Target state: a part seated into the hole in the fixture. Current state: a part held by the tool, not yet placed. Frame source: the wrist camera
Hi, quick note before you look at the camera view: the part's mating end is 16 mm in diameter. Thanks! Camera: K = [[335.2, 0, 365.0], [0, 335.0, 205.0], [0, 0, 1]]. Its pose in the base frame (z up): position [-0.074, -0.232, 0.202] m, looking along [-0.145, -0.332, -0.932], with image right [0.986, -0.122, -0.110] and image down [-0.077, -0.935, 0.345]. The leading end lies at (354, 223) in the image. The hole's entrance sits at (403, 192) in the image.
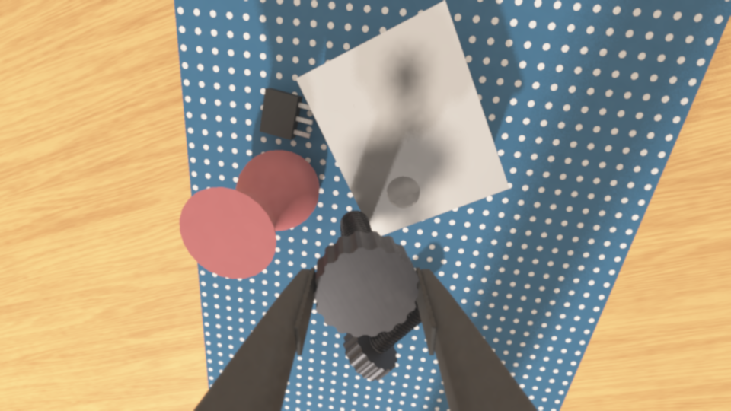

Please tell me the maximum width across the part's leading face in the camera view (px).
27 px
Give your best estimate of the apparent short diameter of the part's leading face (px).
25 px
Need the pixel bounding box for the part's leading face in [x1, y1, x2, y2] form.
[341, 210, 368, 235]
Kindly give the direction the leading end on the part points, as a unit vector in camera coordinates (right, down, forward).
[-0.10, -0.36, 0.93]
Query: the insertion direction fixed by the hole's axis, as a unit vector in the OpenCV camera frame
[0.11, -0.34, 0.93]
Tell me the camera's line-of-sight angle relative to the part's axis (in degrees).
24°
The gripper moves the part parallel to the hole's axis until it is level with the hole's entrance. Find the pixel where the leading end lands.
(355, 221)
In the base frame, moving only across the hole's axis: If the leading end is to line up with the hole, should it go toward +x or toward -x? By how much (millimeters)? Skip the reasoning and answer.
+x, 26.9 mm
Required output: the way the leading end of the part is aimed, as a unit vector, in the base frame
[-0.21, 0.04, -0.98]
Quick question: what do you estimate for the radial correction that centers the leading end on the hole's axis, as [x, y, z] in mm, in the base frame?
[26.9, 14.0, 0.0]
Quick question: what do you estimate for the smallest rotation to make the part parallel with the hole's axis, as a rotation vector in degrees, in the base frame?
[-2, -12, 0]
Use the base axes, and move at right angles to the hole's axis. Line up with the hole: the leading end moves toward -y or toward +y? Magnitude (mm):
+y, 14.0 mm
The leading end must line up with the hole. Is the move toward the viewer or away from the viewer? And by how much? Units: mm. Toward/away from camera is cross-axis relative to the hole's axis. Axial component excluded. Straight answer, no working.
toward, 21.4 mm
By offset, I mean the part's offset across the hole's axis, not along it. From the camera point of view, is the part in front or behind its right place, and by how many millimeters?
Behind, 21.4 mm
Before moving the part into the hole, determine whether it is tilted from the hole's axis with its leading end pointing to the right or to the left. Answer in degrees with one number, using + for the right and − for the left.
-12
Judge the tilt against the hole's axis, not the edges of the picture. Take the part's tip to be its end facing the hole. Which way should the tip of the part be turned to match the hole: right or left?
Right
